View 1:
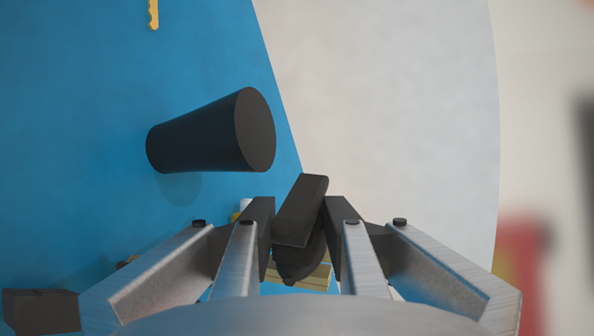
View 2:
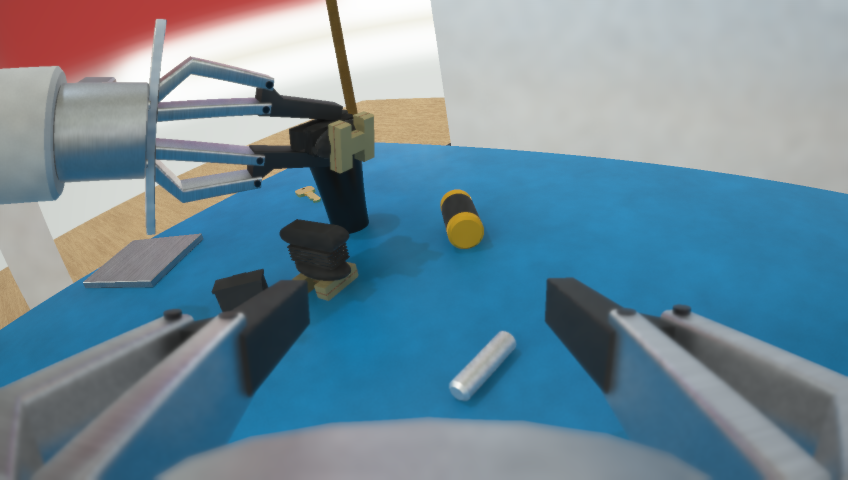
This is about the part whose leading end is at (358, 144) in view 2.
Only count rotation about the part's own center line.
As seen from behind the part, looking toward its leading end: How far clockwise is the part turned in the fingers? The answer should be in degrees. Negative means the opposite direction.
16
